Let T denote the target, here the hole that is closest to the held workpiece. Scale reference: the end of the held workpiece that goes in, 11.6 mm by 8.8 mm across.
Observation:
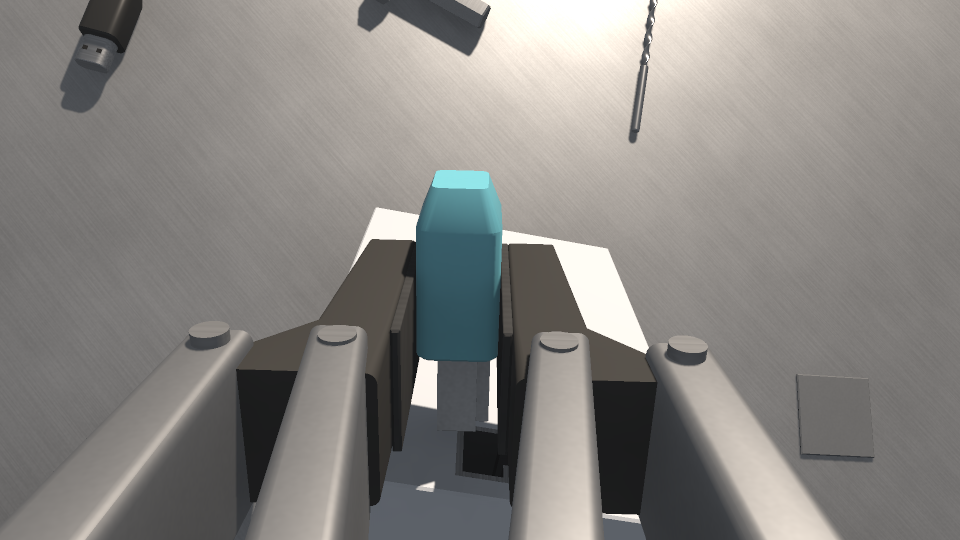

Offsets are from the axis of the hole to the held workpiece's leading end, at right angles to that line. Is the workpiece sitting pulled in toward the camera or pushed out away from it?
Pushed out away from the camera, 4.6 mm.
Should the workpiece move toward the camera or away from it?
toward
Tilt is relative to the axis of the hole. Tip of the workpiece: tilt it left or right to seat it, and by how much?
Left by 10°
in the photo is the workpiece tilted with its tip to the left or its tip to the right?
right
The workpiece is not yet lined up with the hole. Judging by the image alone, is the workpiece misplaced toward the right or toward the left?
Toward the left
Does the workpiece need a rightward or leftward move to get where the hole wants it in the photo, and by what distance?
Rightward, 5.9 mm
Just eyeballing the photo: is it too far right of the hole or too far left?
It's too far left.
